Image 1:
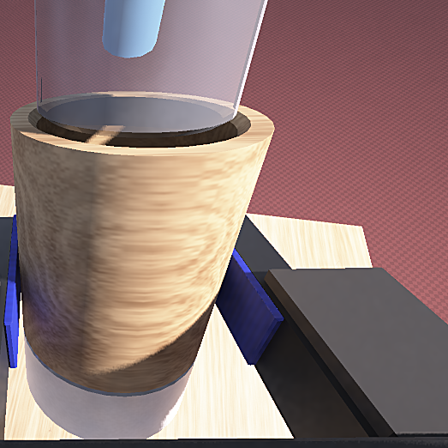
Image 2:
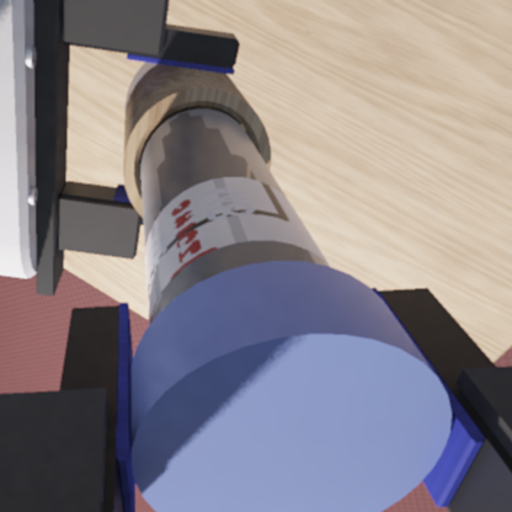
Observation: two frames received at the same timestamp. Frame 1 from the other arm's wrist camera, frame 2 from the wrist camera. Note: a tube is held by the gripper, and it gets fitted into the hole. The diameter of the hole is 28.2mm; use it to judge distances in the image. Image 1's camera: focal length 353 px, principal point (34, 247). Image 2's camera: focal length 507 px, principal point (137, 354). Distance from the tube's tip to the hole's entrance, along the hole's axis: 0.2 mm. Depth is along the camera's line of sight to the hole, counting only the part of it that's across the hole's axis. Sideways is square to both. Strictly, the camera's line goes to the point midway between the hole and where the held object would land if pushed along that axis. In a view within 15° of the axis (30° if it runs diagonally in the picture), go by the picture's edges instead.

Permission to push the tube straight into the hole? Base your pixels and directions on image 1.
Yes. It's lined up and straight, so guide it straight in.
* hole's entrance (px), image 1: (132, 114)
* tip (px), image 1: (130, 113)
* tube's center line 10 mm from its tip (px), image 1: (139, 32)
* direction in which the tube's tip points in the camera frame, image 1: [0.03, 0.83, 0.55]
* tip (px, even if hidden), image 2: (197, 168)
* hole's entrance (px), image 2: (196, 169)
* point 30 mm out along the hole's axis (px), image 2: (212, 222)
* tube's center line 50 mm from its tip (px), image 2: (228, 272)
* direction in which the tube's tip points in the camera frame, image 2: [-0.01, -0.63, 0.78]
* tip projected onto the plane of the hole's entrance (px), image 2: (196, 168)
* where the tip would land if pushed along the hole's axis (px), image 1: (130, 114)
